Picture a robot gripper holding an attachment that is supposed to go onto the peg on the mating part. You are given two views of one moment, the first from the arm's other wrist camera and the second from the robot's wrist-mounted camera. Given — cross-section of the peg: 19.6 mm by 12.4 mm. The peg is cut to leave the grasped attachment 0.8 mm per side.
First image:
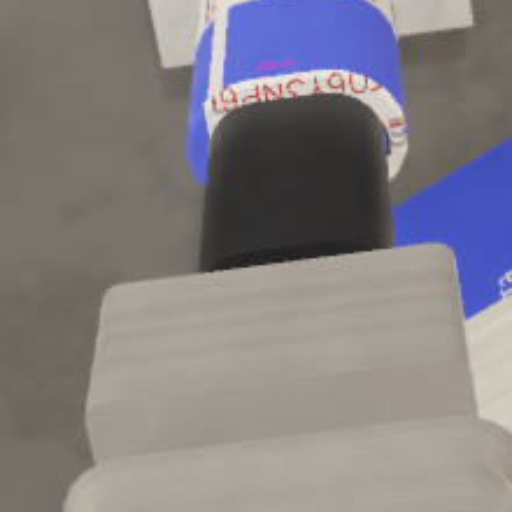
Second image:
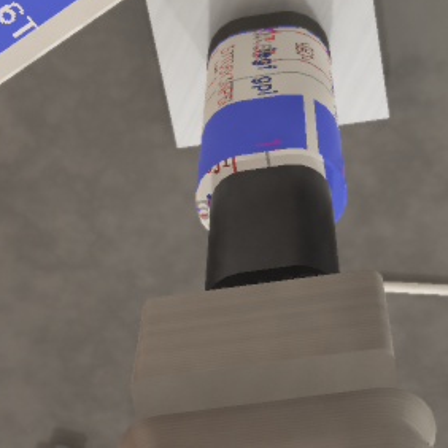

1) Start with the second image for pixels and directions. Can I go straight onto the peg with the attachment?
Yes. It's lined up and straight, so slide it straight on.
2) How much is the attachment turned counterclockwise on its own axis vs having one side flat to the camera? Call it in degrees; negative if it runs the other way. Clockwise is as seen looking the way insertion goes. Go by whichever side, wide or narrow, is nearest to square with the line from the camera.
+8
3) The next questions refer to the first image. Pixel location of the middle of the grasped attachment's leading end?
(296, 372)
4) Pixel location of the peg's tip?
(297, 300)
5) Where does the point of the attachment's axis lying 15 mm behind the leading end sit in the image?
(297, 492)
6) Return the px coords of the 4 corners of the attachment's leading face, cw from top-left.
(99, 284), (452, 238), (484, 456), (150, 498)
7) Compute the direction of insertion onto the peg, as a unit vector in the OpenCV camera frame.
[0.01, -0.37, 0.93]
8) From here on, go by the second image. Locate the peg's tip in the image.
(272, 305)
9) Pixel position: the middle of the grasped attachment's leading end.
(274, 357)
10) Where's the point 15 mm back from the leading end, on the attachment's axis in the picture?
(275, 439)
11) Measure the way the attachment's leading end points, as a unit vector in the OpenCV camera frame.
[0.00, -0.37, 0.93]
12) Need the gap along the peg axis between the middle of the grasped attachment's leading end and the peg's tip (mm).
11 mm
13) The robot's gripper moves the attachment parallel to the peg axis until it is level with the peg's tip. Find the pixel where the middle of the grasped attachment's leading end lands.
(273, 307)
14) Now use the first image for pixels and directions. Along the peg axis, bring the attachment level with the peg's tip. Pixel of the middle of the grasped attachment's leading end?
(296, 298)
